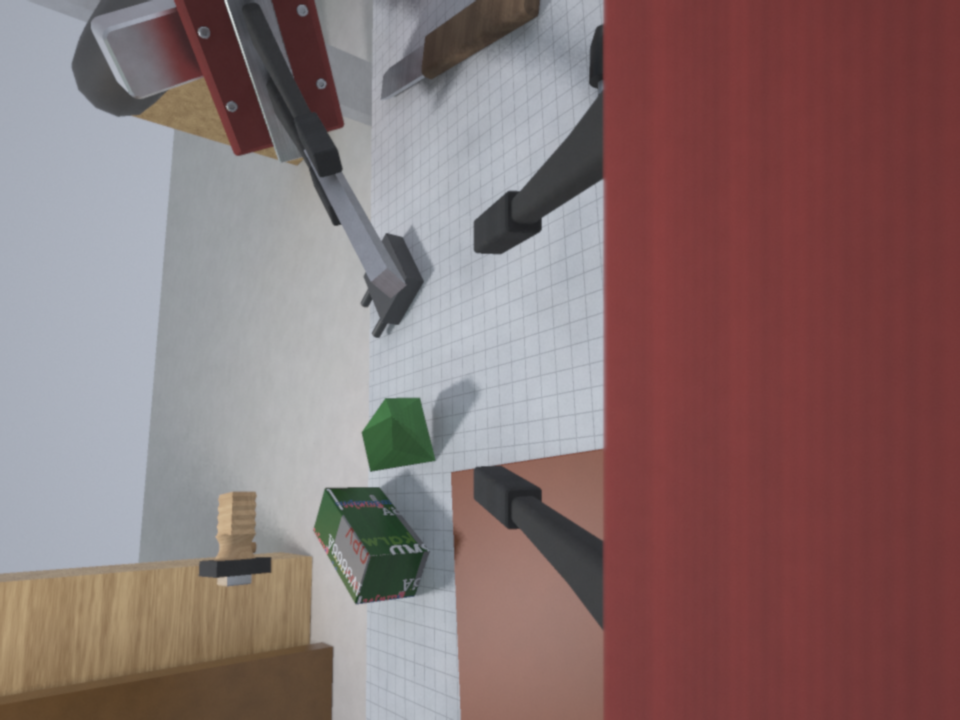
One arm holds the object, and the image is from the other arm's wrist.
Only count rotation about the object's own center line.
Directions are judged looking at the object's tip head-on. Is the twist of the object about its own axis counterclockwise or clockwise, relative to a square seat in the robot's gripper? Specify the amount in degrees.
Counterclockwise, 29°
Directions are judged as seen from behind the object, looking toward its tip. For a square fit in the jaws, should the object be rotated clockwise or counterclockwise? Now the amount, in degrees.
Counterclockwise, 29°
